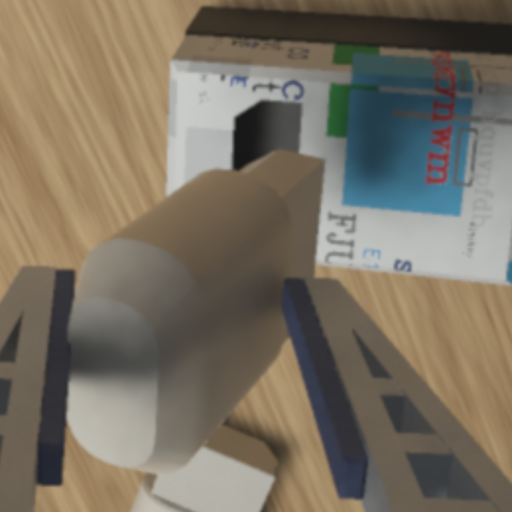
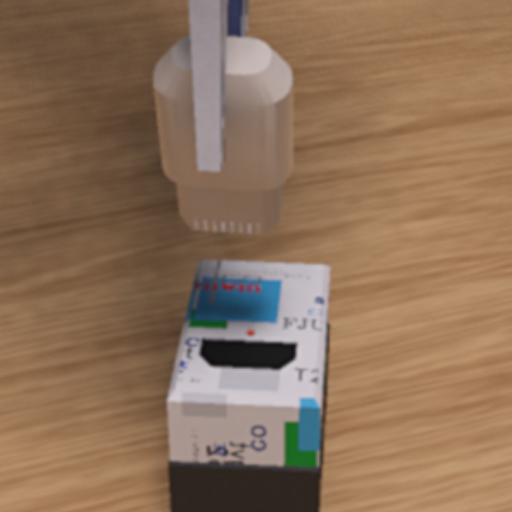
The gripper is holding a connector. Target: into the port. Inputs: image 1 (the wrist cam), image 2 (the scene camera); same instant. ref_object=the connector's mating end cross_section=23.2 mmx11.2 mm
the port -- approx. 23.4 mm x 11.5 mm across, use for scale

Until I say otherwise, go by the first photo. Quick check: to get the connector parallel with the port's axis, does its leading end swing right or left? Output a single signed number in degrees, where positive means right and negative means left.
-17.1
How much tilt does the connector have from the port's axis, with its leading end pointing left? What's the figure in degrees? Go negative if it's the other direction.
-17.1
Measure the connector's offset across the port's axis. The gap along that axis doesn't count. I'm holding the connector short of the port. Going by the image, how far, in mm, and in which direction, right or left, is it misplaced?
4.5 mm, right
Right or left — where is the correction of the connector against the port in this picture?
Left
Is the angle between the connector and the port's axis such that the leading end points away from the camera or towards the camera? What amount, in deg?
3.0 degrees towards
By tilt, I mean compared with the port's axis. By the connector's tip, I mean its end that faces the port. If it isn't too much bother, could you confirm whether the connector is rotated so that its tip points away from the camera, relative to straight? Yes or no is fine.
No
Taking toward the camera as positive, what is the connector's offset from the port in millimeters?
4.9 mm
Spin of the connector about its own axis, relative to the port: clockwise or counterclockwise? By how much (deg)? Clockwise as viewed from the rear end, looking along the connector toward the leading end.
1.5 degrees clockwise
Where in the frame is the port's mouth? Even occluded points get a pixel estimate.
(264, 164)
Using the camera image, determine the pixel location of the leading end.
(280, 227)
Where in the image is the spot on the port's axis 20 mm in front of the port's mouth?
(253, 208)
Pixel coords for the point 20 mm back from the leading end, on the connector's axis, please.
(221, 281)
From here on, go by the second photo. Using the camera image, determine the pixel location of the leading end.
(230, 214)
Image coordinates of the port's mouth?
(247, 354)
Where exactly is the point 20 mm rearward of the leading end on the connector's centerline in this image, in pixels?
(227, 153)
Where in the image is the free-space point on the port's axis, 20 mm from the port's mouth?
(247, 285)
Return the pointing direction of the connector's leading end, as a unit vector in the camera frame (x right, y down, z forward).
[-0.04, 0.62, 0.78]
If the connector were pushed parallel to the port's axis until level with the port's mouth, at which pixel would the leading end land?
(232, 340)
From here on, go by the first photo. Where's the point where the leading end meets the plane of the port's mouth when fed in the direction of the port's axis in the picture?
(297, 145)
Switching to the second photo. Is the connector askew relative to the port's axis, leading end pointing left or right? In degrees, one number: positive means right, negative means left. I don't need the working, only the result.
1.5
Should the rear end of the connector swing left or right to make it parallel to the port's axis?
Right
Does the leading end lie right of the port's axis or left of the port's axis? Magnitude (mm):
3.6 mm left
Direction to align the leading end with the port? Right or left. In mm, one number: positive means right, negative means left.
3.6
